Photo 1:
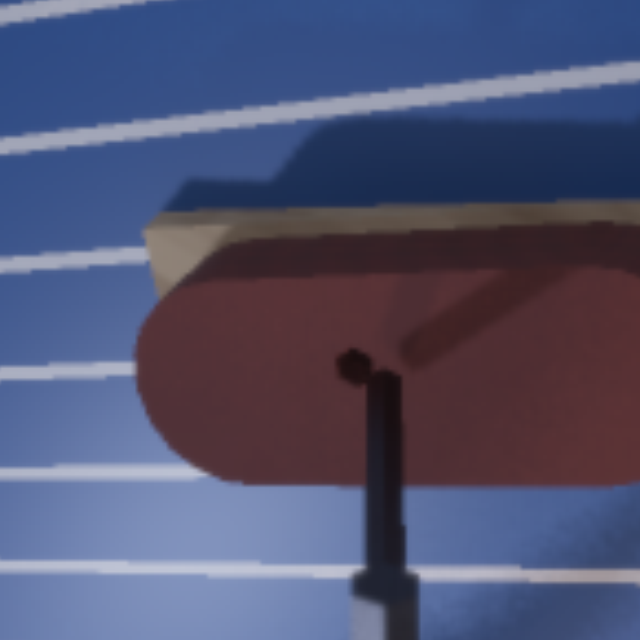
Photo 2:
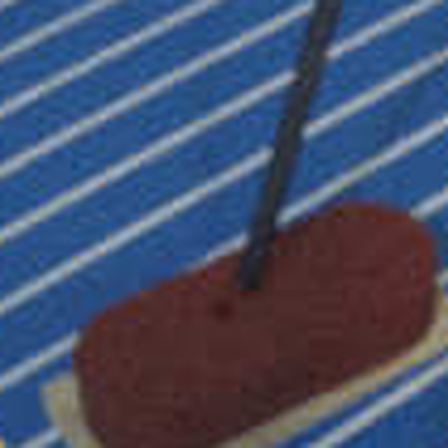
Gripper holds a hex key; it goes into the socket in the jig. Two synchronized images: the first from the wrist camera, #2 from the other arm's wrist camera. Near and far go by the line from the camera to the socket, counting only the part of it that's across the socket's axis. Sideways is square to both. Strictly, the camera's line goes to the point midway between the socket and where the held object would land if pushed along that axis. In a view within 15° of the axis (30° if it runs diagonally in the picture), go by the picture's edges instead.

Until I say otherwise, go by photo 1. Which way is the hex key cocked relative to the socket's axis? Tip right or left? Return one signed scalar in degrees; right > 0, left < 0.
-13.8

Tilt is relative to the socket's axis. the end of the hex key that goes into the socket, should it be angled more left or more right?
right

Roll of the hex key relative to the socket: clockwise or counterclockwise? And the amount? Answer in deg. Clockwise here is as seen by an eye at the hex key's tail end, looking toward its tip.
Hard to tell from this view: probably between 31.0 degrees clockwise and 0.0 degrees. I'd look again from closer, or from another side.

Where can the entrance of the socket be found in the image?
(355, 367)

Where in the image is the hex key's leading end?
(384, 383)

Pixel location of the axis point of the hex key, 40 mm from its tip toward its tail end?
(384, 613)

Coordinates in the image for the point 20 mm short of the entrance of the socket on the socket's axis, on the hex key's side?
(291, 459)

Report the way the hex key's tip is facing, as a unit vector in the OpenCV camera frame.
[0.00, -0.51, 0.86]

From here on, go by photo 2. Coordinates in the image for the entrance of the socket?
(223, 307)

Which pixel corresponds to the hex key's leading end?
(246, 288)

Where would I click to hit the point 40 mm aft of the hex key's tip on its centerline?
(309, 68)

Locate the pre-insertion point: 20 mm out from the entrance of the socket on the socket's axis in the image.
(215, 210)

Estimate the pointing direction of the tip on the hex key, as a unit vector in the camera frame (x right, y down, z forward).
[-0.31, 0.78, 0.55]

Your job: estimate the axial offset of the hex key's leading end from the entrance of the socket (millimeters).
2.7 mm

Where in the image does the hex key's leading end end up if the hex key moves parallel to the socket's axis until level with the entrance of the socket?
(246, 300)

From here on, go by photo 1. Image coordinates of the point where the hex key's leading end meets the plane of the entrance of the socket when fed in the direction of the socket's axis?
(391, 372)
